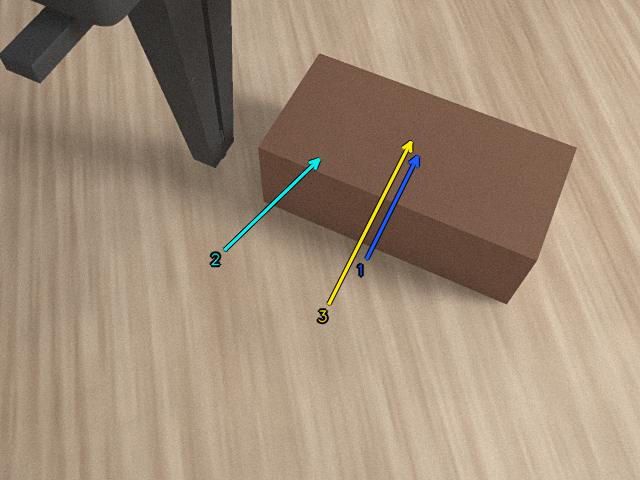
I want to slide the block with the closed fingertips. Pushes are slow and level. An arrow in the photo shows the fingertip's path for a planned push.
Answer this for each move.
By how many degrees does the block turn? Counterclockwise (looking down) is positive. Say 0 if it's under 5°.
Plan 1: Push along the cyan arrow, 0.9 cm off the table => -26
